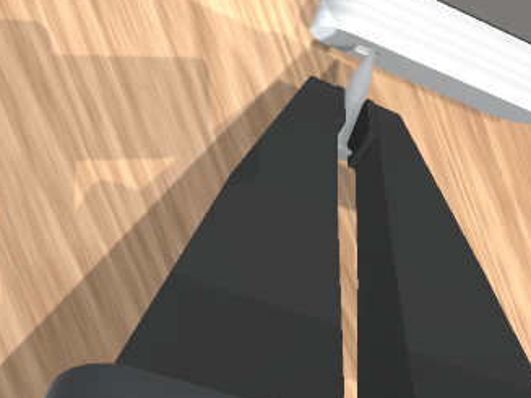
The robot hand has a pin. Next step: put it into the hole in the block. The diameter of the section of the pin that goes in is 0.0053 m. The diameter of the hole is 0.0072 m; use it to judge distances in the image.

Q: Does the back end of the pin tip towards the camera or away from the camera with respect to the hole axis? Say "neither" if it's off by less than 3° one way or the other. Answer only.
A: towards

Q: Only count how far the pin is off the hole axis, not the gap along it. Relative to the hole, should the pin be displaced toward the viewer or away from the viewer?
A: Away from the viewer

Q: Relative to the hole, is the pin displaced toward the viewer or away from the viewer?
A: Toward the viewer

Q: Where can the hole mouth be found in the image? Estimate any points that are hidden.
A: (366, 51)

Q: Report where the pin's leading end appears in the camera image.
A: (372, 50)

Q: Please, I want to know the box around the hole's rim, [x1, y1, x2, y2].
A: [353, 45, 378, 56]

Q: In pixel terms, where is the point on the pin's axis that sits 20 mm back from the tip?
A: (344, 121)

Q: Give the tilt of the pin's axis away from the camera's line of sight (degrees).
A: 68°

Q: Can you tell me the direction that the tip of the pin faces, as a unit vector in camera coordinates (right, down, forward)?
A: [0.36, -0.88, 0.31]

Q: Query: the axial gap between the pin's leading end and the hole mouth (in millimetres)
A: 1.4 mm

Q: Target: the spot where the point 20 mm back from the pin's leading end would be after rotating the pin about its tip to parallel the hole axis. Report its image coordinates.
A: (346, 125)

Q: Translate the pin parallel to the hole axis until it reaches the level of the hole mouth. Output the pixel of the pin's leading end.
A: (374, 45)
